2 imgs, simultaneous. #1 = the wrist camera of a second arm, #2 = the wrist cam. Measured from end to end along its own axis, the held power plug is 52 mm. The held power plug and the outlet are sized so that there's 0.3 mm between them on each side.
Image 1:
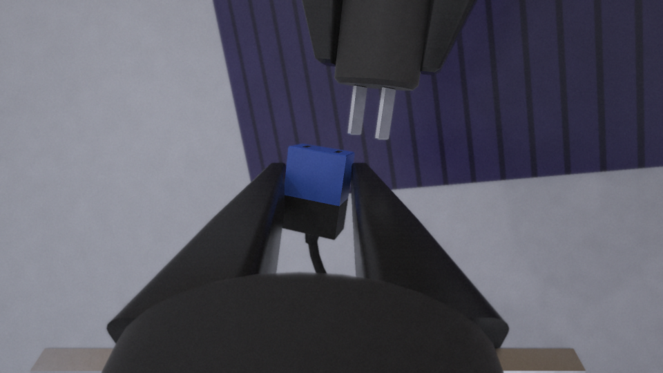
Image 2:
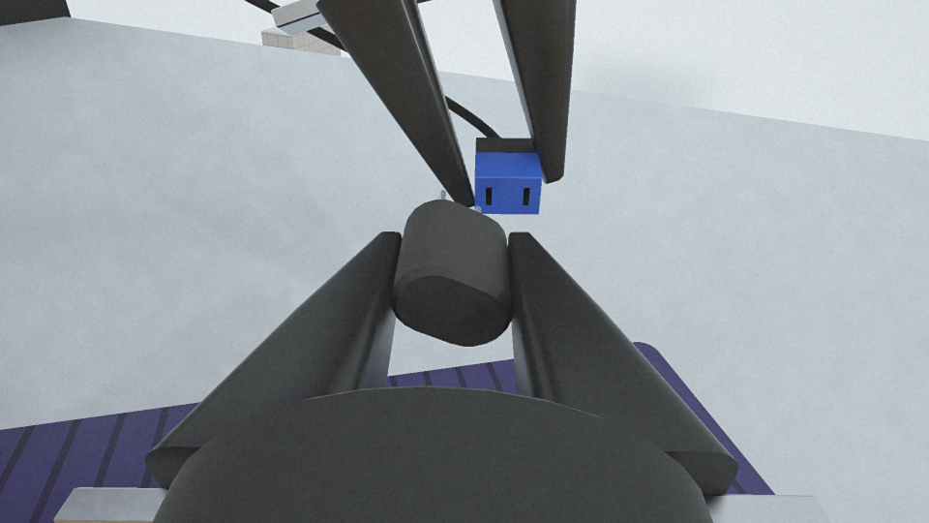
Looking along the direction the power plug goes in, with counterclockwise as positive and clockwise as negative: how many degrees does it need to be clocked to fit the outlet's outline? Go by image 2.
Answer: 27°

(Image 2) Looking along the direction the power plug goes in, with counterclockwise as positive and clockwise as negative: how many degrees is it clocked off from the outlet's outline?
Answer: -27°

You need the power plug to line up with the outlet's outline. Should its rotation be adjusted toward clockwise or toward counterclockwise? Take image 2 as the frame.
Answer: It should be adjusted toward counterclockwise.

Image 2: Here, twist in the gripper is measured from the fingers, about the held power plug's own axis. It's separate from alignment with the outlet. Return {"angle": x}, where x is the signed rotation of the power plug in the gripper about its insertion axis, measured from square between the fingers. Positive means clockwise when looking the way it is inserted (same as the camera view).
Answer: {"angle": 27}

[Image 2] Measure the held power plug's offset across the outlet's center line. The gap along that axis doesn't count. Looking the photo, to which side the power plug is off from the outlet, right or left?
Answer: Left

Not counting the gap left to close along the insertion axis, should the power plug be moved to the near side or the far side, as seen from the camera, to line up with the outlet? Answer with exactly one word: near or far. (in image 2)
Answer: far

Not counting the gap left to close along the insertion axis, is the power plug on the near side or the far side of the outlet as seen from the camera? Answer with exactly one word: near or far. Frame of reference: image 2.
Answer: near
